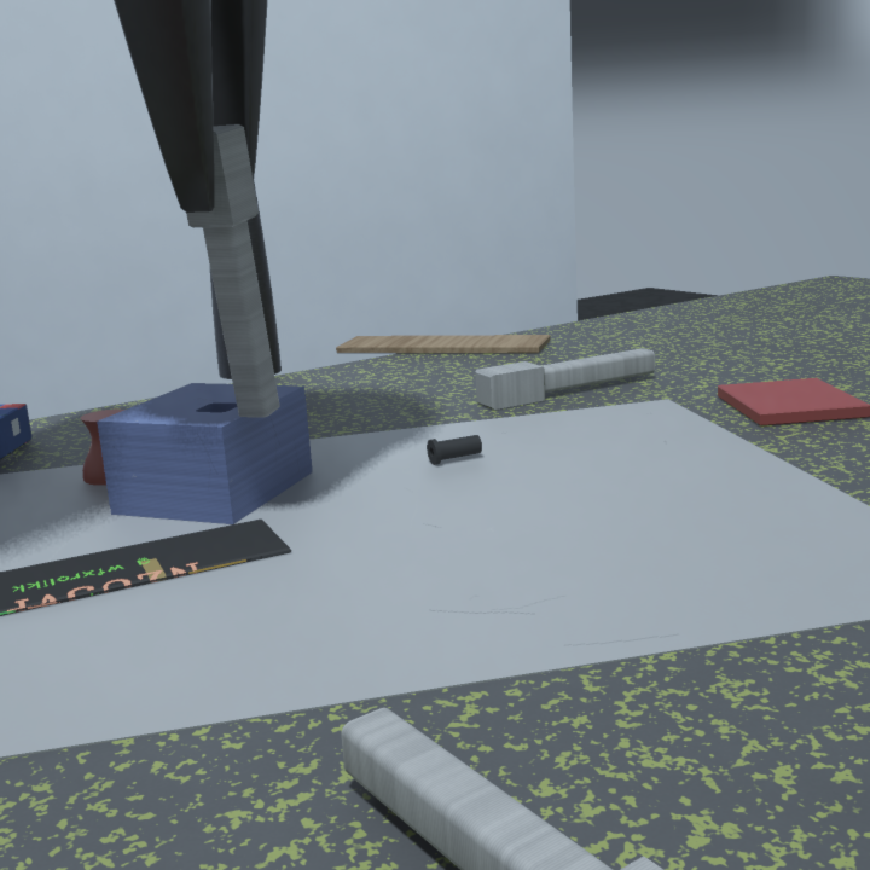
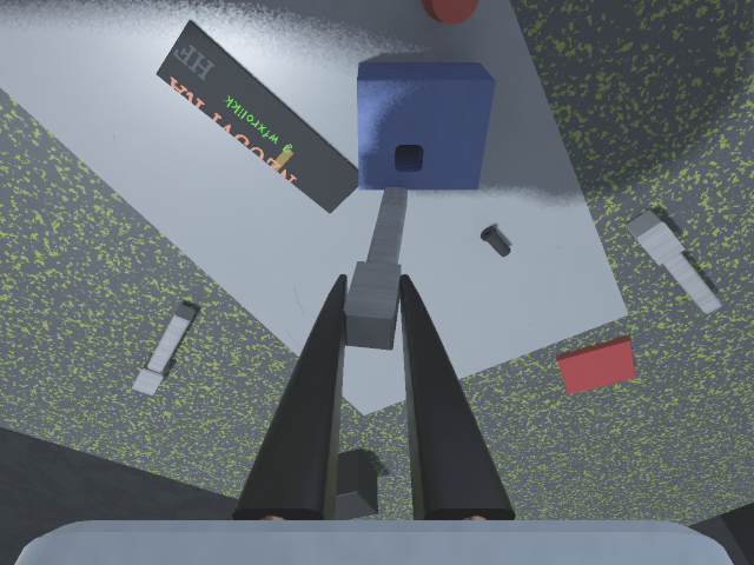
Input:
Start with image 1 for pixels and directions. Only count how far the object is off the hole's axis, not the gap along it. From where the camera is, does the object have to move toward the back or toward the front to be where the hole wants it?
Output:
back

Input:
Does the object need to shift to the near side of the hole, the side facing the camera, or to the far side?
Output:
far

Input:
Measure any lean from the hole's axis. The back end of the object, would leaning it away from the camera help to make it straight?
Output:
Yes

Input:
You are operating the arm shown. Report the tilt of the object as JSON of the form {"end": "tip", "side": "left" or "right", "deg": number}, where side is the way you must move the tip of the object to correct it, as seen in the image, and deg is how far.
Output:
{"end": "tip", "side": "left", "deg": 4.2}

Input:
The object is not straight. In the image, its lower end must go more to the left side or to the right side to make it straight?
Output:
left

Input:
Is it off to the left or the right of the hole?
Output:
right

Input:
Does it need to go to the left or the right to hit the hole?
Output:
left

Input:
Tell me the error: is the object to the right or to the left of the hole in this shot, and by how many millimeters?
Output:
To the right, 13.8 millimeters
